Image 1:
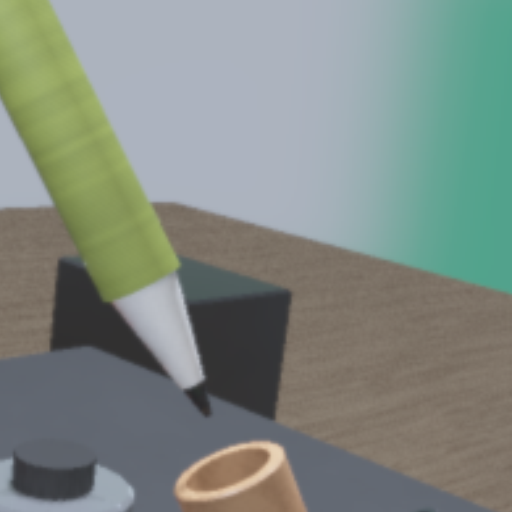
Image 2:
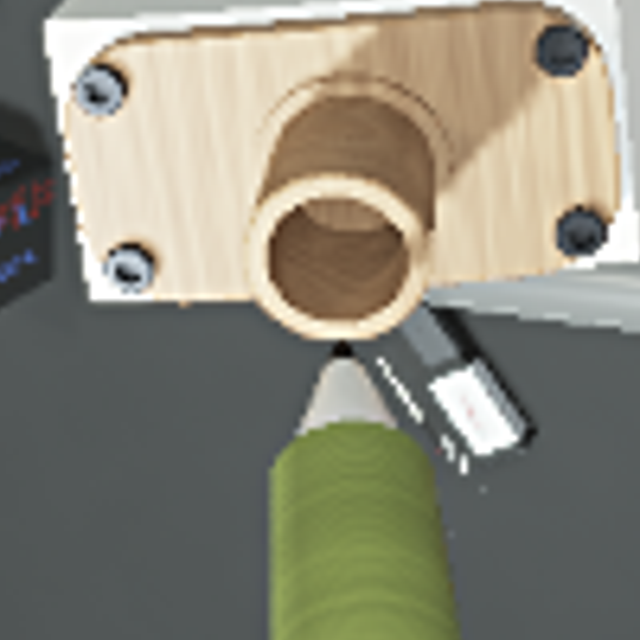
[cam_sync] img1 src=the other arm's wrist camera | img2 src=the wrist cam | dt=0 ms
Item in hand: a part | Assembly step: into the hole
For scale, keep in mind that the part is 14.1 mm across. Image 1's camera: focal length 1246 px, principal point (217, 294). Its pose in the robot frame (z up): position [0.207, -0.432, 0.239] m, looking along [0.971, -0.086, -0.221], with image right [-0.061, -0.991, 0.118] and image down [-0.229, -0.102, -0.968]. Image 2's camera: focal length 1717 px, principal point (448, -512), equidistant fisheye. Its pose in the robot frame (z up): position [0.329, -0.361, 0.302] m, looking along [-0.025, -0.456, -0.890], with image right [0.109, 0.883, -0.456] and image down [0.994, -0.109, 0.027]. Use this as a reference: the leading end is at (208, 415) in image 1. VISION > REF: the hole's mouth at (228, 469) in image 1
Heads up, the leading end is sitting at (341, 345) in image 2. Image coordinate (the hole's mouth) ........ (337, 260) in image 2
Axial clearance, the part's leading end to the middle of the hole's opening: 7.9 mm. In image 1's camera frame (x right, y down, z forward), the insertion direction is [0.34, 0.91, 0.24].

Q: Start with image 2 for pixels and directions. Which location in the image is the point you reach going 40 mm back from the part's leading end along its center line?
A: (361, 584)
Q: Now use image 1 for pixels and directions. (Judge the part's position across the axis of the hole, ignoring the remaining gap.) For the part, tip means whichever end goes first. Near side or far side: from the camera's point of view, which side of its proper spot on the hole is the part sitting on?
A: Far side
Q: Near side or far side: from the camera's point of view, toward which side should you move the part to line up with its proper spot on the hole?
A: Near side
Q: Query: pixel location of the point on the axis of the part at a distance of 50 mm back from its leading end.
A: (74, 149)
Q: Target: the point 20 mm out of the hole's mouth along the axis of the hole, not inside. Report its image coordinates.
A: (186, 361)
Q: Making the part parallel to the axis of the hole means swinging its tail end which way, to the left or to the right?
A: Right
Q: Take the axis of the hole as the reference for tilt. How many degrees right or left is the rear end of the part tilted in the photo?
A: 5.2° left.
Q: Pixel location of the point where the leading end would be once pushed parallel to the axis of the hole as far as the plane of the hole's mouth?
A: (224, 456)
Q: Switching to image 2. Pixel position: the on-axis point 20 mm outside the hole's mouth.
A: (322, 347)
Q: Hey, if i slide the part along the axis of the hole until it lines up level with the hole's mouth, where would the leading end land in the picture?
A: (346, 311)
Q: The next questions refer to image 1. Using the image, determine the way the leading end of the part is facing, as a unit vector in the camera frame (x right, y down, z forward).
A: [0.43, 0.88, 0.18]
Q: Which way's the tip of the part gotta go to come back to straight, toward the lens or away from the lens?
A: Away
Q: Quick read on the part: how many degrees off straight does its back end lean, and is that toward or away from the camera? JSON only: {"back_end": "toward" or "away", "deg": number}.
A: {"back_end": "away", "deg": 3.5}
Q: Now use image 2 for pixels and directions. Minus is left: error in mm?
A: 1.8 mm
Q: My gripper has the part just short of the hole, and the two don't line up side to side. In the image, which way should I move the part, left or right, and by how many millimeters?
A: Left, 1.8 mm
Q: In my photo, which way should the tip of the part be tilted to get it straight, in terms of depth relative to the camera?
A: Away from the camera
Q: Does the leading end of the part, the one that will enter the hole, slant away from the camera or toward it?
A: toward
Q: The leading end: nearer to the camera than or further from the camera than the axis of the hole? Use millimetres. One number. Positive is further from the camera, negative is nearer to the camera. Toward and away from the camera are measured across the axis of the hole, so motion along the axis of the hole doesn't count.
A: +5.8
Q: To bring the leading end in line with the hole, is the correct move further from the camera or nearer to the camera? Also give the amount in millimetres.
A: Nearer, 5.8 mm
